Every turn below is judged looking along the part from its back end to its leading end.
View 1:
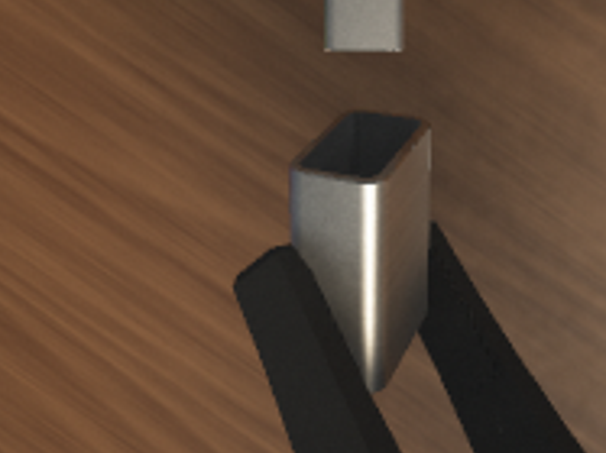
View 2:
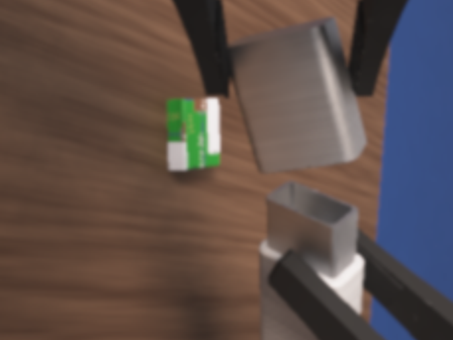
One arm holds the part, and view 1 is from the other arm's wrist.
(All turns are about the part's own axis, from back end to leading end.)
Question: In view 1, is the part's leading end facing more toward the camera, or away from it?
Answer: Toward
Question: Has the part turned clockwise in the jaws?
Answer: Yes
